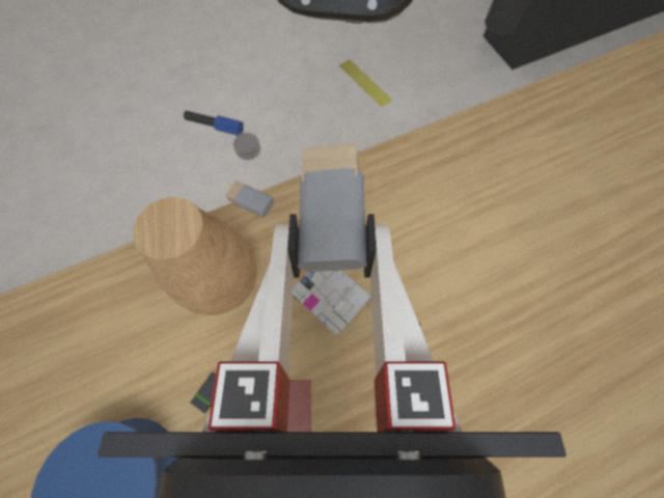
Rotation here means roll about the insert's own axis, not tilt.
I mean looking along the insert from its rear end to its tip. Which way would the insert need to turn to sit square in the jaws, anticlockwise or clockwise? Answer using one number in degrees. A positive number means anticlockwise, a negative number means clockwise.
-11
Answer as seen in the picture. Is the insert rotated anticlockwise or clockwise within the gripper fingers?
Anticlockwise
